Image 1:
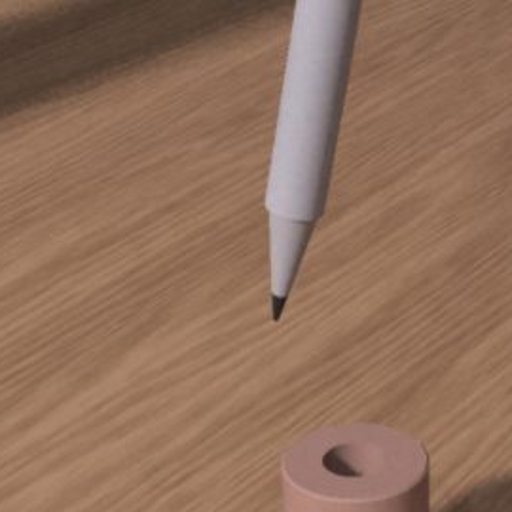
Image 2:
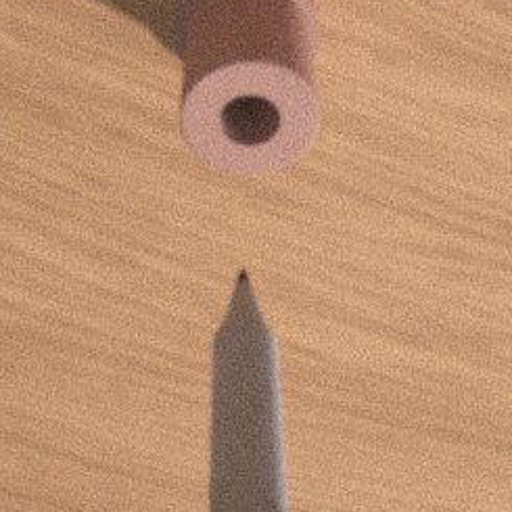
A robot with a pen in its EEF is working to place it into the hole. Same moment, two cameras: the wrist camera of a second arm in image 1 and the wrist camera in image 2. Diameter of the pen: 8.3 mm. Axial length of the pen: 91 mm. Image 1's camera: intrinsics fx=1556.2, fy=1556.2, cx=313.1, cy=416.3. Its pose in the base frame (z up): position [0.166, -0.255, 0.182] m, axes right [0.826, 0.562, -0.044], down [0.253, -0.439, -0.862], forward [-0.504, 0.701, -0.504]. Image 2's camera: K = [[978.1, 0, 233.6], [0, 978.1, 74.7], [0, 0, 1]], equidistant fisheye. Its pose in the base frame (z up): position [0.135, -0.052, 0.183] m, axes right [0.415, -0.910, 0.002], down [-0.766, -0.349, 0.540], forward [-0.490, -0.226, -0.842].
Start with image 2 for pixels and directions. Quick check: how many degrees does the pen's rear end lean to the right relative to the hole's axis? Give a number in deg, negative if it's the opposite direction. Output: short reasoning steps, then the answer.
Leading end at (242, 270)
30 mm back along its center line: (246, 403)
If it were straight, that would be at (244, 437)
The difference has a component of 1.9 px to the right
At about 8.27 px/mm, that's 1.9 / 8.27 = 0.2 mm
Its rear end leans asin(0.2 / 30) = 0° that way
=> 0

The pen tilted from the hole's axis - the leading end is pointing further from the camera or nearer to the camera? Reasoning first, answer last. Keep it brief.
If it were straight, the pen would be seen about 44° from end-on
It's seen about 32° from end-on
Its rear end leans 44 - 32 = 12° nearer to the camera, so its leading end points further from the camera
=> Further

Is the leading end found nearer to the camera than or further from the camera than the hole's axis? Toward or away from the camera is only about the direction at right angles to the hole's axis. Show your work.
Image 2: leading end at (242, 270), hole at (249, 120)
Image 1: leading end at (275, 319), hole at (355, 459)
Let g be the gap along the axis, d the offset away from image 2's camera, and s the offset to the right in image 2
s ≈ -1.5 mm
In image 2 it looks 21.8 mm out along the axis: 0.58 g + 0.82 d + 0.01 s = 21.8
In image 1 it looks 20.5 mm out along the axis: 0.85 g + 0.08 d - 0.52 s = 20.5
Solving: g = 22.2 mm, d = 10.9 mm
=> Further
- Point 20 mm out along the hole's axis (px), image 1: (350, 340)
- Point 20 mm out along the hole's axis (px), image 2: (252, 203)
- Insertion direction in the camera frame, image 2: [0.00, -0.54, 0.84]
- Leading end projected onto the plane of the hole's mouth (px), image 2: (241, 175)
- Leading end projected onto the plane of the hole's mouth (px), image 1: (284, 451)

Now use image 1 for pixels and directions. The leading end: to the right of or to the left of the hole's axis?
Left

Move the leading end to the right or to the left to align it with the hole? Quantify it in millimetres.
Right, 10.6 mm
